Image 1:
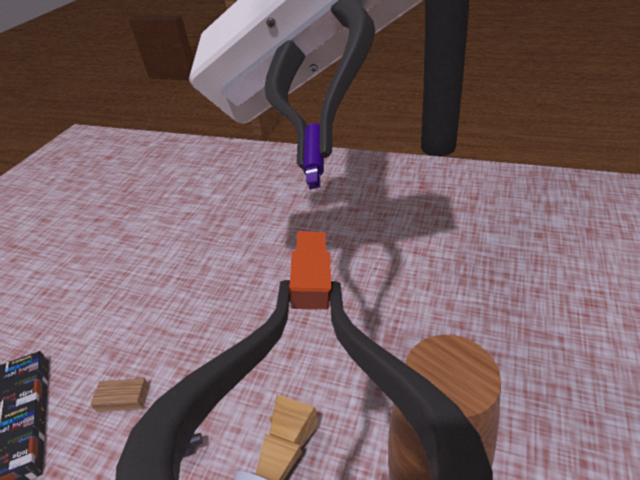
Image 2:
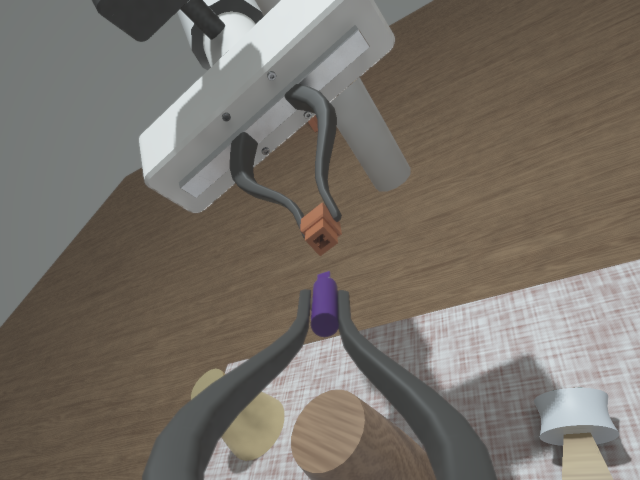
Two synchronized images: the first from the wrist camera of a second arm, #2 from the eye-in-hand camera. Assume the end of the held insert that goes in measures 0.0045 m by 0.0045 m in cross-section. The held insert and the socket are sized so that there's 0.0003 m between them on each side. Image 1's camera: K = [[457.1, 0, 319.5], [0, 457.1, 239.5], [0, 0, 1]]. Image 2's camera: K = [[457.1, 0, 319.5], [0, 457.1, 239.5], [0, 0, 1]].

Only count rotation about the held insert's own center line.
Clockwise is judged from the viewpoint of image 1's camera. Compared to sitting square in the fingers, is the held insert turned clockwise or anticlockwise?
Clockwise
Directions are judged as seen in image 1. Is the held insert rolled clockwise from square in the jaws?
Yes
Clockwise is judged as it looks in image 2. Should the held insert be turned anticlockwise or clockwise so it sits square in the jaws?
Clockwise
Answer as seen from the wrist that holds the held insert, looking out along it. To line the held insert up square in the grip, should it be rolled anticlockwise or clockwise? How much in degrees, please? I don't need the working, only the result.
21 degrees clockwise
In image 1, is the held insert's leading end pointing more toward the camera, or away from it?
Toward
